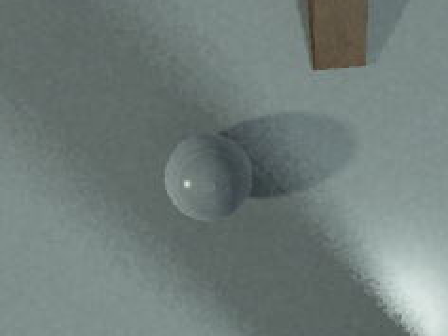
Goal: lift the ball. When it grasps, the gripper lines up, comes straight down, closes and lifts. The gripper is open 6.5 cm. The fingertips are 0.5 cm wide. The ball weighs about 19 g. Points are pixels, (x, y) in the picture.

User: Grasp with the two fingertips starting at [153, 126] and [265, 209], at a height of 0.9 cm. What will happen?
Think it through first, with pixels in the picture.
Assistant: Way in: clear.
The fingers overlap it by 3.0 cm from their tips.
Width at the pads: 3.8 cm
Once gripped, the pads press on it head-on.
Weight: about 19 g
Center of mass: [208, 177], 0.2 cm horizontally from the middle of where it's gripped
The pads can hold that.
Answer: It's held firmly, and lifts cleanly.
